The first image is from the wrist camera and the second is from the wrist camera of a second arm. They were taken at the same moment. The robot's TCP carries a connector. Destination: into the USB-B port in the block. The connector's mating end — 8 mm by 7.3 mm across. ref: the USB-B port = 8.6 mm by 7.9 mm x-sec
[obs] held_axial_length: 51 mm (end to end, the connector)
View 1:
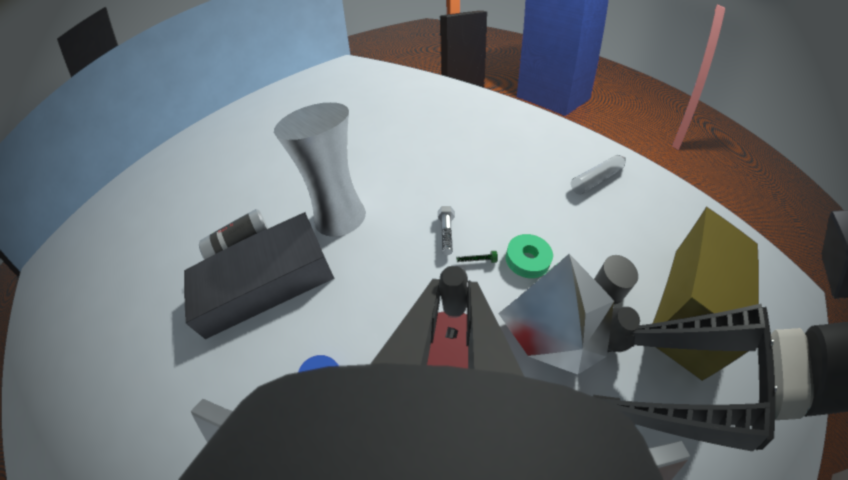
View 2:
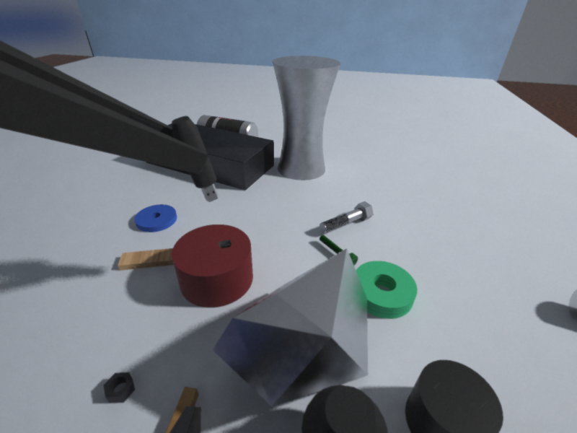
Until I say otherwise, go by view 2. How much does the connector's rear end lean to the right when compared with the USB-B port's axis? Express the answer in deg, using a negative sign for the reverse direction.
-12
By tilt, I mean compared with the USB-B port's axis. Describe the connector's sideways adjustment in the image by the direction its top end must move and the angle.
Right, 12°
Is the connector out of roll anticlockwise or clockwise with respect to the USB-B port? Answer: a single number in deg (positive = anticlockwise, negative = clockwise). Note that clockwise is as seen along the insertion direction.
+9
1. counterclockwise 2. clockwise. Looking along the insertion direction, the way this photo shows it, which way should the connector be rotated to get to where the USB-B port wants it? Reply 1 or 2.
2
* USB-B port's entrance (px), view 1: (451, 333)
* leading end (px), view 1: (455, 311)
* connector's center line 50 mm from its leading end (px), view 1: (453, 276)
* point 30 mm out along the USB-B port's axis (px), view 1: (453, 312)
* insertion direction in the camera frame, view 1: [0.04, 0.66, 0.75]
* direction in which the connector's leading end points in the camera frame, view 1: [0.10, 0.50, 0.86]
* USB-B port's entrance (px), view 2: (225, 244)
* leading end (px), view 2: (212, 198)
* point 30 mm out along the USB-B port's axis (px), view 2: (220, 209)
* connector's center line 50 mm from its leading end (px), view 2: (181, 122)
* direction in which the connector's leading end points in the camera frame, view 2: [0.17, 0.76, 0.62]
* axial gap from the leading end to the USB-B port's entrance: 4.04 cm
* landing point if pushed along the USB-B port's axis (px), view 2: (219, 246)
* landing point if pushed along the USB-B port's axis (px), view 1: (452, 339)
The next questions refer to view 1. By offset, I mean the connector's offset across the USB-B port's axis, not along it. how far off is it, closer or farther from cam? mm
closer, 4.5 mm
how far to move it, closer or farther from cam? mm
farther, 4.5 mm
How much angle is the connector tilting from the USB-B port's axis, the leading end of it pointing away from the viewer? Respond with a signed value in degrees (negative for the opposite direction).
+11
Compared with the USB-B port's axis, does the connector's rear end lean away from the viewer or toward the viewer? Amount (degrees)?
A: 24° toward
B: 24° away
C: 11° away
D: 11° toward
D
